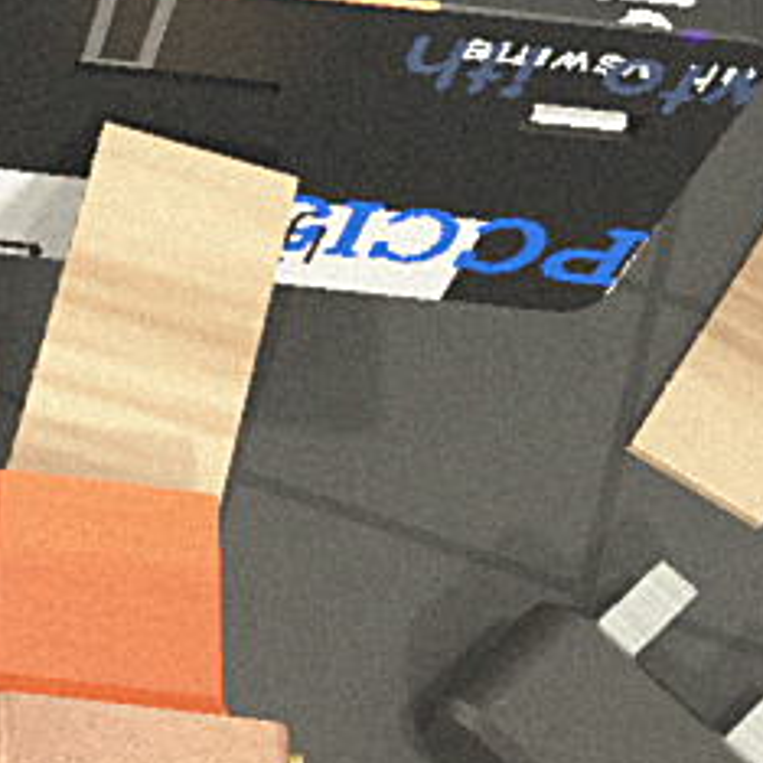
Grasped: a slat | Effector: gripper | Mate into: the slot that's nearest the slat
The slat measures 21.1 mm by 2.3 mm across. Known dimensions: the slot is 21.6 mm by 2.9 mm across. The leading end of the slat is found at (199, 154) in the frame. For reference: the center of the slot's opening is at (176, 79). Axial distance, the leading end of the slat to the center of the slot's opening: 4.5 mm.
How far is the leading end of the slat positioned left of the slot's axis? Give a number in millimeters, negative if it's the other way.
-2.5

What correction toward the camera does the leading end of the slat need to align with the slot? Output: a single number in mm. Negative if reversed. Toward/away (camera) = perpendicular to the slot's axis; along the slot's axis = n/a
+7.3

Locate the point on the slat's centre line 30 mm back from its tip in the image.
(137, 393)

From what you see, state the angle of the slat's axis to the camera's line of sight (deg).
55°

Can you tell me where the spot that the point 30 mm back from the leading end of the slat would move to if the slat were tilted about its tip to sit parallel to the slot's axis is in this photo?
(195, 403)

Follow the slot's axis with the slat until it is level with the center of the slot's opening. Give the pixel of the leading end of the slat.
(199, 119)
